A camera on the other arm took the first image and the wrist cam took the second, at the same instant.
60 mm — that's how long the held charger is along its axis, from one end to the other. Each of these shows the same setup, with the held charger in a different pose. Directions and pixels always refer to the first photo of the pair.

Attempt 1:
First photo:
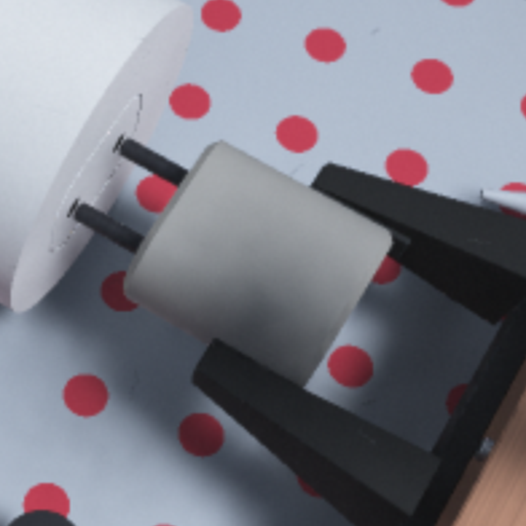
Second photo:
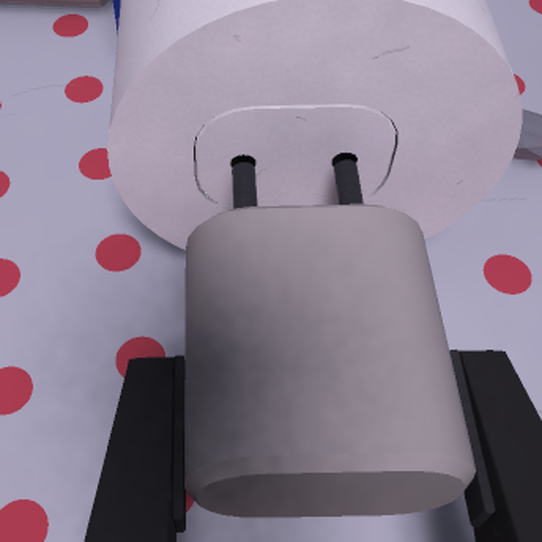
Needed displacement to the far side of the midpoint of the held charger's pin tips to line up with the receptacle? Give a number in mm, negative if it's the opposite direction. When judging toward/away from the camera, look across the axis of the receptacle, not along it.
0.0
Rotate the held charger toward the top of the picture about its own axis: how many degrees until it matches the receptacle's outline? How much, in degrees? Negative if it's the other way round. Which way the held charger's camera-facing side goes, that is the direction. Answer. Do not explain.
0
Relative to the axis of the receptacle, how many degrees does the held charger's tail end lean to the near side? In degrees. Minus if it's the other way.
0
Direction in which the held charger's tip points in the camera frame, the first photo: [-0.83, -0.51, 0.21]

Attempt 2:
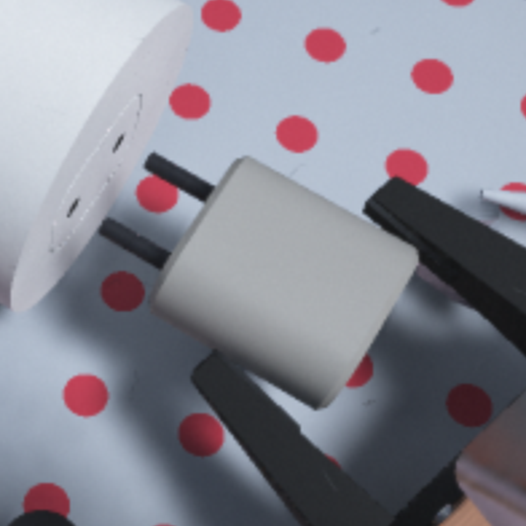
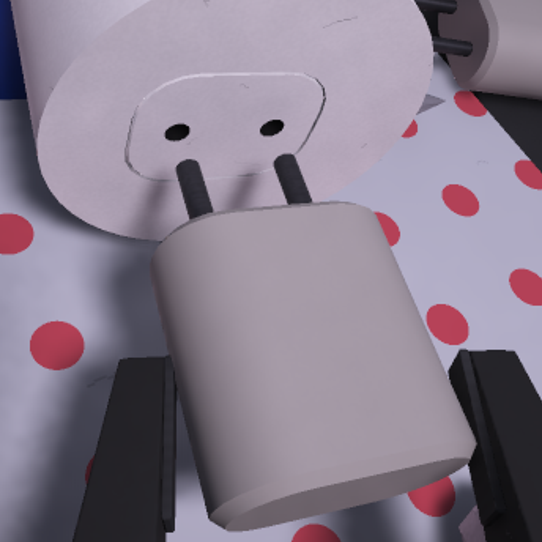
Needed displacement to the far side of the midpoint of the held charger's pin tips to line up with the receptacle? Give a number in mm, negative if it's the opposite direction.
-0.2
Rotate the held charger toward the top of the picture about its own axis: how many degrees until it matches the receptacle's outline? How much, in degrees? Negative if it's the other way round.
0
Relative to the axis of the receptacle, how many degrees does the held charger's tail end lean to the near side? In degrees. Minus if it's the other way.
0
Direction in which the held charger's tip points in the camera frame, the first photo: [-0.83, -0.52, 0.21]
